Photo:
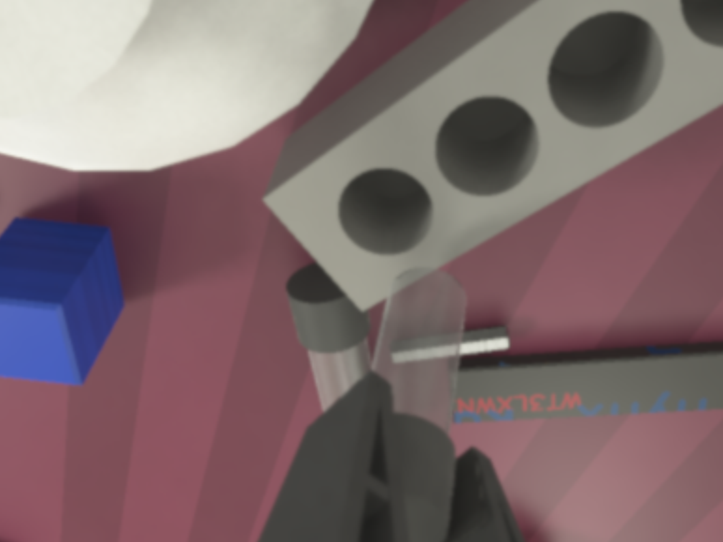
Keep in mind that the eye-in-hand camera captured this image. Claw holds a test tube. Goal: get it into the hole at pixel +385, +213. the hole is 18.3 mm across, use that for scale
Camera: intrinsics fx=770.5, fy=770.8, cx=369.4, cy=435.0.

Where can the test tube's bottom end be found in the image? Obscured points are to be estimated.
(427, 295)
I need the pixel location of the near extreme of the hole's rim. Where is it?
(388, 167)
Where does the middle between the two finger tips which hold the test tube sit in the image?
(400, 443)
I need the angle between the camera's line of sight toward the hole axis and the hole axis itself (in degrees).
29.2°
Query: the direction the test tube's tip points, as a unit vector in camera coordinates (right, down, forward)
[0.16, -0.75, 0.64]
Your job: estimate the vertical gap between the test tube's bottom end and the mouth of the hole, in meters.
0.0079 m
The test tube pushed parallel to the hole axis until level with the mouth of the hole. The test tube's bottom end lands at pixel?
(429, 273)
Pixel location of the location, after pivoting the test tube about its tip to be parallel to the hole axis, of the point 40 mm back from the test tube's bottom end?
(419, 442)
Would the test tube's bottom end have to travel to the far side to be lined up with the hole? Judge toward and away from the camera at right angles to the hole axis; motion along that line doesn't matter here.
No
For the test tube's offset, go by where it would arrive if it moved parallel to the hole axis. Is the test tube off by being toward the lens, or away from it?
Away from the lens, 12.3 mm.
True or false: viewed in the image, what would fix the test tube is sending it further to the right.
False
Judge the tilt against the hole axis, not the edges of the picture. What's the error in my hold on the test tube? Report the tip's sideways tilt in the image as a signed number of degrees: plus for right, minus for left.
4.0°
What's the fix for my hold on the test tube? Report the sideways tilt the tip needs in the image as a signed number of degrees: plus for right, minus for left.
-4.0°
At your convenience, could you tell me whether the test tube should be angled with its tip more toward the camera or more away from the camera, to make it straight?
Away
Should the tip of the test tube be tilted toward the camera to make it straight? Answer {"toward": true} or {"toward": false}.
{"toward": false}
